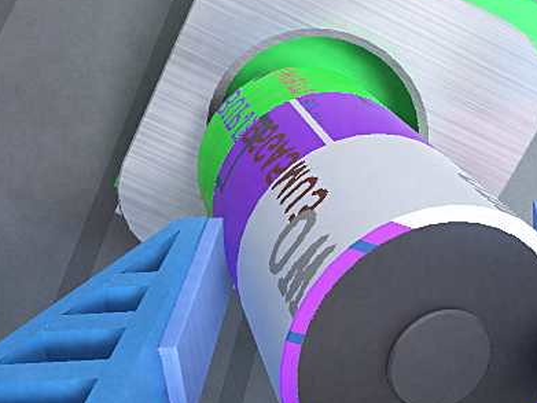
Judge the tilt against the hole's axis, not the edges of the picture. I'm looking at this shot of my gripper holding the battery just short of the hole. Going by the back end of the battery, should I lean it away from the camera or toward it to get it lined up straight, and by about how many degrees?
Away from the camera, 7.3°
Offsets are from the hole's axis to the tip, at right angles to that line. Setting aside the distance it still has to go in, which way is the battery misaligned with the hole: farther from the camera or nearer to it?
Farther
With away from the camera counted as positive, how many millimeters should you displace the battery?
-2.7 mm
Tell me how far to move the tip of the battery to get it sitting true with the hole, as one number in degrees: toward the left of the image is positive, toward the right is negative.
-18.9°
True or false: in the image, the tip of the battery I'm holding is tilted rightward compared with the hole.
False
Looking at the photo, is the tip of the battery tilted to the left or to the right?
To the left.
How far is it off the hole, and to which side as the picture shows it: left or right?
2.1 mm to the left
